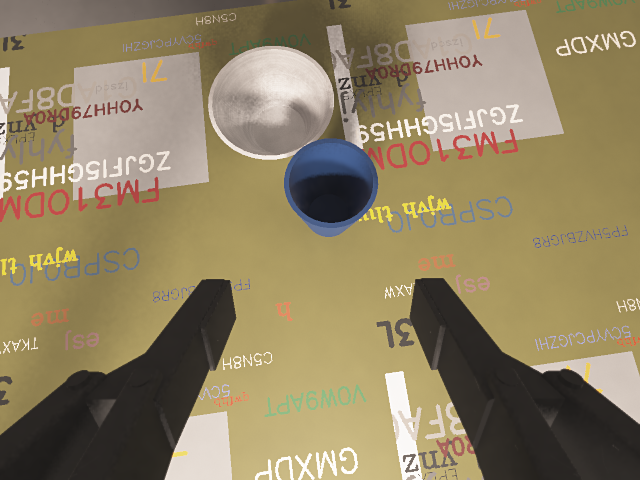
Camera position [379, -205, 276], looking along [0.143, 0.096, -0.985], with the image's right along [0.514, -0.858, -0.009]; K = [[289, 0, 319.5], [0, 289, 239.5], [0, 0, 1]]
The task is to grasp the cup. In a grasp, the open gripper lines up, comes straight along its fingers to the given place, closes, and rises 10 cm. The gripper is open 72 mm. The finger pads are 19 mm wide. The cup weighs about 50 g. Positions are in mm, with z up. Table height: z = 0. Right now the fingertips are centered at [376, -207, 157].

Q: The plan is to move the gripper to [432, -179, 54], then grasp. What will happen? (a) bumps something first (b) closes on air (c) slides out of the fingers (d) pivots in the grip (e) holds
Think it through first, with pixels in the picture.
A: Open fingertips: [283, 215] and [374, 214]
Their height above the table: 54 mm
Way in: clear.
The fingers overlap it by 37 mm from their tips.
Width at the pads: 56 mm
Once gripped, the pads press on it about 15° from head-on.
Weight: about 50 g
Center of mass: [329, 201]
The pads can hold that.
Answer: e

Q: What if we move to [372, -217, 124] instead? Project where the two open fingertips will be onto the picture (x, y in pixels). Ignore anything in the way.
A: [266, 314] and [406, 313]

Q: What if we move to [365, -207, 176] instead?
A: [199, 328] and [413, 328]

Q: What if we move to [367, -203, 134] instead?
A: [230, 310] and [380, 309]
